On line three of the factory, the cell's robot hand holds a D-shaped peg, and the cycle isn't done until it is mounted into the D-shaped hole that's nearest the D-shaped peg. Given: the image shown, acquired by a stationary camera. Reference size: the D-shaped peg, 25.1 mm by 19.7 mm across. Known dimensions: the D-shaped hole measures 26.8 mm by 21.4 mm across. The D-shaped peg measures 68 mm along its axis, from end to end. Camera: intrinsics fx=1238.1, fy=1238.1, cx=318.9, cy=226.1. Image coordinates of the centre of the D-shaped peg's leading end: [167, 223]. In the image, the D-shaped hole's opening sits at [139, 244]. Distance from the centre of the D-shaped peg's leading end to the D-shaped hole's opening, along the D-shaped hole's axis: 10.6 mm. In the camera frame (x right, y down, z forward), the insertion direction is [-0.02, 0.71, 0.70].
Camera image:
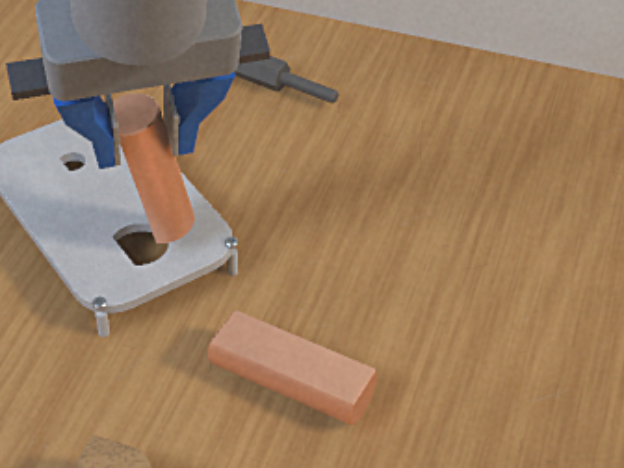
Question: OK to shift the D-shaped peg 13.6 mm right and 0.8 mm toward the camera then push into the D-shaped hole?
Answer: No. That move goes the wrong way. Swing the D-shaped peg's tail end 10° right and 2° away from the camera, pivoting on its tip. Roll it 18° counterclockwise, as seen from its tail end. Shift the D-shaped peg 13.6 mm left and 0.8 mm toward the camera. Then guide it straight in.
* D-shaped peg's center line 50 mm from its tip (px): [139, 144]
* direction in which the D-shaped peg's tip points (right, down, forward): [0.14, 0.66, 0.74]
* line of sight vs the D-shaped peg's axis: 44°
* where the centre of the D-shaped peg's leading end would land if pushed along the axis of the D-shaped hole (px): [169, 239]
